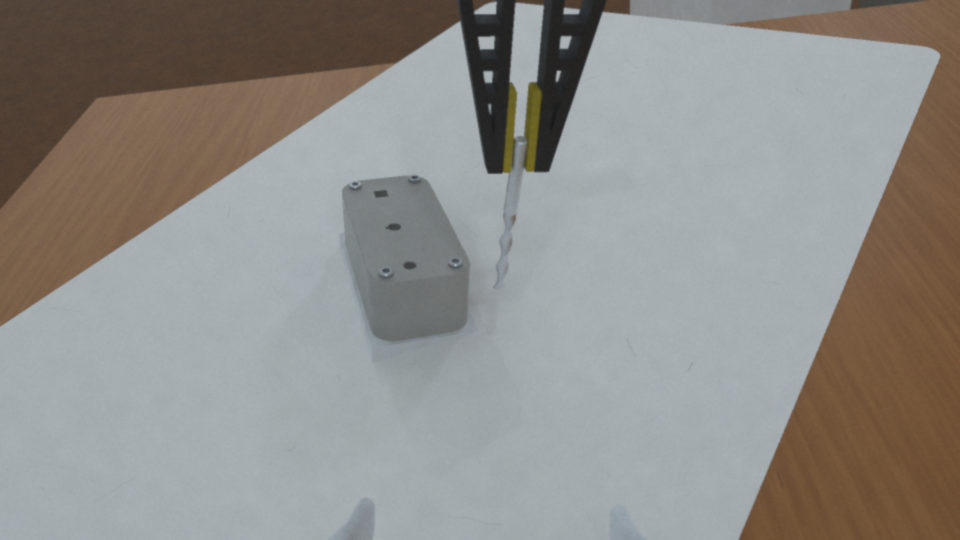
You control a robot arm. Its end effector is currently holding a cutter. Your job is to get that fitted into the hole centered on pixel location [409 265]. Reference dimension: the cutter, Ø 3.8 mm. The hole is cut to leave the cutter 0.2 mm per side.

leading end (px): (499, 287)
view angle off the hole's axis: 55°
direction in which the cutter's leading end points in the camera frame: [-0.09, 0.73, 0.68]
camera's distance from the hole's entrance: 24.6 cm
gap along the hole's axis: 7 mm
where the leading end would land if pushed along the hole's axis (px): (497, 306)
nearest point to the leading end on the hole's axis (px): (409, 245)
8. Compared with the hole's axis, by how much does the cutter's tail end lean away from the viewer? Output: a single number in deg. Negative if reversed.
-7
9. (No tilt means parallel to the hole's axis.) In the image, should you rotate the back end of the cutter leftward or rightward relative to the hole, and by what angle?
Leftward, 2°
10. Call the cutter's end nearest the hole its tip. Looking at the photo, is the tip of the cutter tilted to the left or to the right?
To the left.
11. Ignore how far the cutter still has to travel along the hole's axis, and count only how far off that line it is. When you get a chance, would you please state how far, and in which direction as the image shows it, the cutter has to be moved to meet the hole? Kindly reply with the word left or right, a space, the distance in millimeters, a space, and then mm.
left 28 mm
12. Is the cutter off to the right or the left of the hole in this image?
The right
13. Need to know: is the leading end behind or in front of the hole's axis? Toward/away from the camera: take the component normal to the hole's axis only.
in front
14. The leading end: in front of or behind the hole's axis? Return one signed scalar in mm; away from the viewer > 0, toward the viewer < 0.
-21
